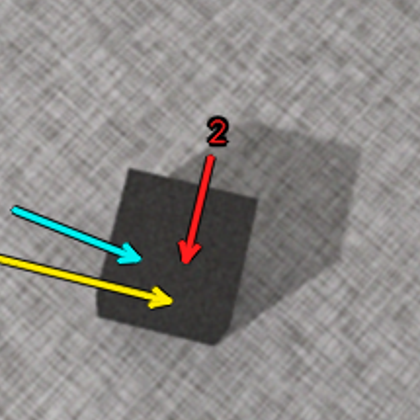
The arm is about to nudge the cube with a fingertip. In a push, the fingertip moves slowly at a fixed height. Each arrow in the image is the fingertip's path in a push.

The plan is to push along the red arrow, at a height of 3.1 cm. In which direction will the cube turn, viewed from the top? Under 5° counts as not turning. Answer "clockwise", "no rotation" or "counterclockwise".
clockwise

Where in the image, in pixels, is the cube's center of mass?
(173, 261)

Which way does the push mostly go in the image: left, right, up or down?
down

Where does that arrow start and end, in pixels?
From (210, 157) to (186, 259)
